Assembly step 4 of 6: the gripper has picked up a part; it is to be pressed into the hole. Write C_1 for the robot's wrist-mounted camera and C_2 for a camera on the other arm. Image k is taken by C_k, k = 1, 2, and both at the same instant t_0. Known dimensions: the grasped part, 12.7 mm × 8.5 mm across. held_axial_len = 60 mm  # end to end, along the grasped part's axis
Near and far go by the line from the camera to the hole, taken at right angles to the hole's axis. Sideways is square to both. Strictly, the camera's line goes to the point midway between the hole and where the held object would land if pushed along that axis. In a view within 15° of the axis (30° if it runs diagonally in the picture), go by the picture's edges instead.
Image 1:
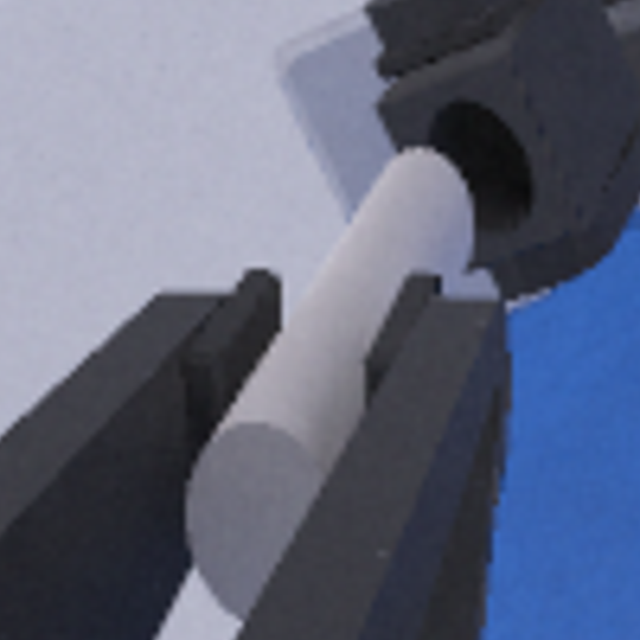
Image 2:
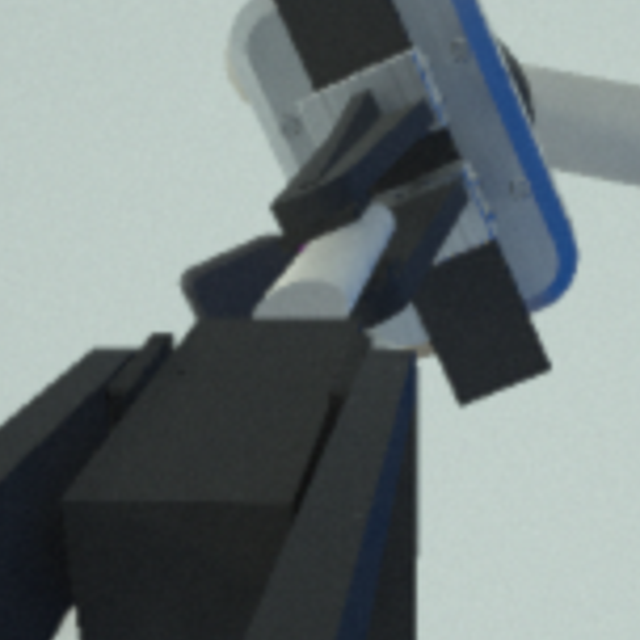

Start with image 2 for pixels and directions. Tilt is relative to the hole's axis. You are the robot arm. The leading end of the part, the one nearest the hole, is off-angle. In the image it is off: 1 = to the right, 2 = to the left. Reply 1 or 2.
2

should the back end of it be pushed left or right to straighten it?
left

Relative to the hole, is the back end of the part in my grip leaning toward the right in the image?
Yes

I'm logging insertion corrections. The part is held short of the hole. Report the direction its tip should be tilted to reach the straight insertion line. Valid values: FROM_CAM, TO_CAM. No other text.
FROM_CAM

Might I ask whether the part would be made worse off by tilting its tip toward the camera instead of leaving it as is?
Yes

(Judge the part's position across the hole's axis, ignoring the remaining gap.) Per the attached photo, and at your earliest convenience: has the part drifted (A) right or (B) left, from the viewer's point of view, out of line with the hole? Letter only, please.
B

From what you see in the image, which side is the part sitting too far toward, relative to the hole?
The left
